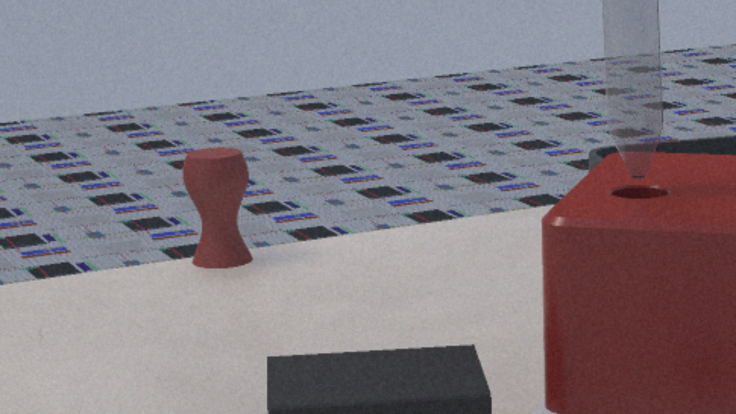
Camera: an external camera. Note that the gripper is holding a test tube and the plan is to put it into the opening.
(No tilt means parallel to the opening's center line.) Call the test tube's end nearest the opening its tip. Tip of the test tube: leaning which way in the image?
Right

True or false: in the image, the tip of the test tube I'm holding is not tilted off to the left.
True

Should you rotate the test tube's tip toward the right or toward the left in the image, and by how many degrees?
Toward the left, 3°
